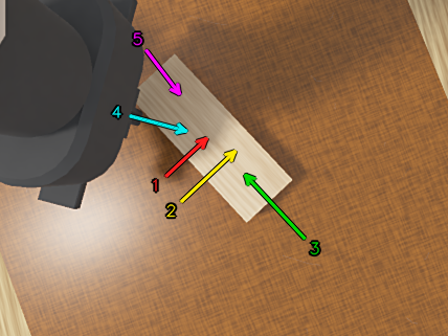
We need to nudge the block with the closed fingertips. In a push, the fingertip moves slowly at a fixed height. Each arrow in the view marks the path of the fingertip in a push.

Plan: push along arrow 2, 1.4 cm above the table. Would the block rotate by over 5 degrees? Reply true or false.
true
